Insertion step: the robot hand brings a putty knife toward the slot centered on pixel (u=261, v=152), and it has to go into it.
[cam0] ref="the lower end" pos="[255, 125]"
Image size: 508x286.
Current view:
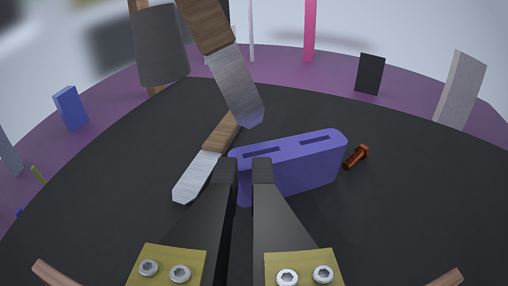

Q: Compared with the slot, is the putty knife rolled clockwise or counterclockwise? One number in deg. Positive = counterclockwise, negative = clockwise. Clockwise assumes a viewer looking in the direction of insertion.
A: 7.6

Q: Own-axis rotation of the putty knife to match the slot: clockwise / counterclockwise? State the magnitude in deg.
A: 7.6 degrees clockwise

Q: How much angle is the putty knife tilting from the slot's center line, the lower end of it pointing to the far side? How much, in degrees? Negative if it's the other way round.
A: -2.7

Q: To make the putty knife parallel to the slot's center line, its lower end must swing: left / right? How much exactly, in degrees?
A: 19.5 degrees left

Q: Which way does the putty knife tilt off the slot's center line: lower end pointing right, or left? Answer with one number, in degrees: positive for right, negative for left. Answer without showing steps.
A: 19.5

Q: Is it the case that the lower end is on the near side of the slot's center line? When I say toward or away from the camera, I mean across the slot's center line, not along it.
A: no

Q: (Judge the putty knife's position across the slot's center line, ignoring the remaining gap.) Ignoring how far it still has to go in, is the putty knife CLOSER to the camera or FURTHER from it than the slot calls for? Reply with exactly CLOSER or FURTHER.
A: FURTHER

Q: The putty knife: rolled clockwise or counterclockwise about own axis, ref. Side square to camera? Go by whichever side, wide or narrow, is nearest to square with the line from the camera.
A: counterclockwise
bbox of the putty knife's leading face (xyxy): [248, 121, 262, 129]
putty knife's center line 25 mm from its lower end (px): [240, 93]
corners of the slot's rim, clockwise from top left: [241, 153], [278, 146], [280, 150], [243, 158]
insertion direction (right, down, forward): [0.04, 0.78, 0.63]
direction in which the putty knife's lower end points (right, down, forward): [0.37, 0.75, 0.55]
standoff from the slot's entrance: 3 mm
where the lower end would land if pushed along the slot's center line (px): [255, 129]
